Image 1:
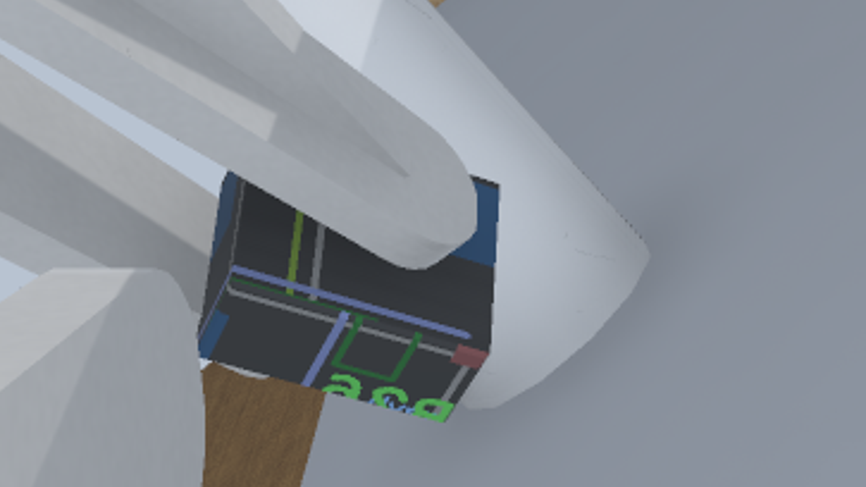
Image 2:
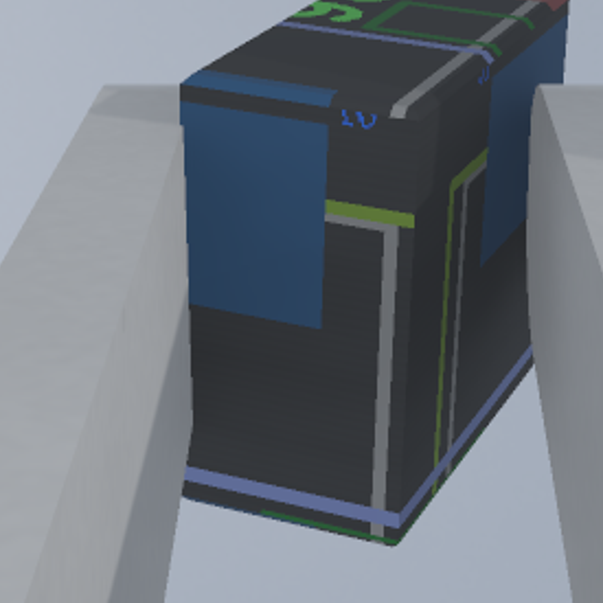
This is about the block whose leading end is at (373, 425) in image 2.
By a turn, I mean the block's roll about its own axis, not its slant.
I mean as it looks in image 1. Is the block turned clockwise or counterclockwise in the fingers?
counterclockwise
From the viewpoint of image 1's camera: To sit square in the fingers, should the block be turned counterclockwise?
no
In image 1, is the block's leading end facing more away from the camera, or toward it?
toward
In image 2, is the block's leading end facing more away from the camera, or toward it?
away
